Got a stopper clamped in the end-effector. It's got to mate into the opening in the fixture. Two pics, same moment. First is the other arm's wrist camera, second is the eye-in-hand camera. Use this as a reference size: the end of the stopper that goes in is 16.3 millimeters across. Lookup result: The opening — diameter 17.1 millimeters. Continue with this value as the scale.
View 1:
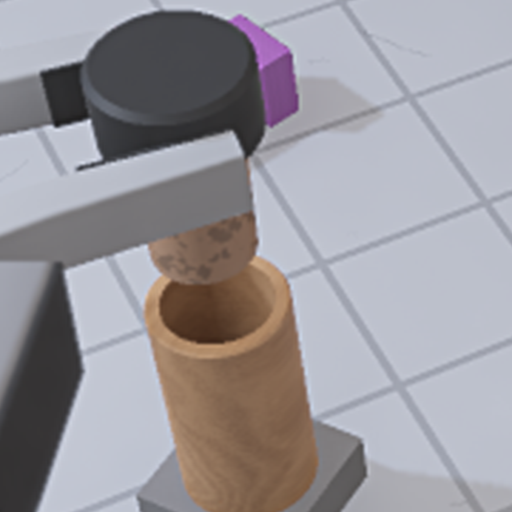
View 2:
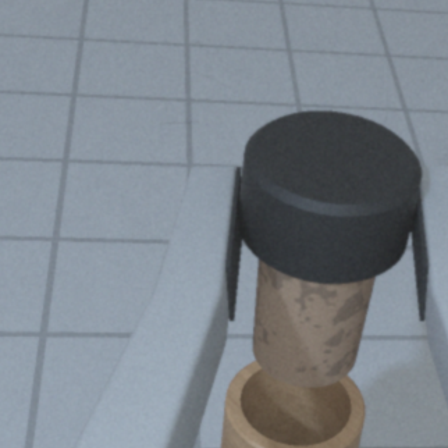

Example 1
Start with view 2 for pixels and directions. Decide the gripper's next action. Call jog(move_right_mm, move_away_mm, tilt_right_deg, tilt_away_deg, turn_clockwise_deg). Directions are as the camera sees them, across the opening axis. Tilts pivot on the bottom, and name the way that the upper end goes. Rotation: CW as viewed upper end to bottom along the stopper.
jog(-0.1, 0.3, 0, 0, 0)
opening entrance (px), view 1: (217, 301)
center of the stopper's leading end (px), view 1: (204, 245)
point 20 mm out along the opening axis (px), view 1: (197, 203)
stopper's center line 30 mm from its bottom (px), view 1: (173, 86)
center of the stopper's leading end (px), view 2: (304, 348)
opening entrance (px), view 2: (296, 402)
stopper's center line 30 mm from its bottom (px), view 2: (330, 182)
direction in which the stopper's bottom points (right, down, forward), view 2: [-0.12, 0.79, 0.61]
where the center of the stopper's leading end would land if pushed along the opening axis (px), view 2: (296, 403)
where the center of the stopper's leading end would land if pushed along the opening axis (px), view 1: (215, 302)
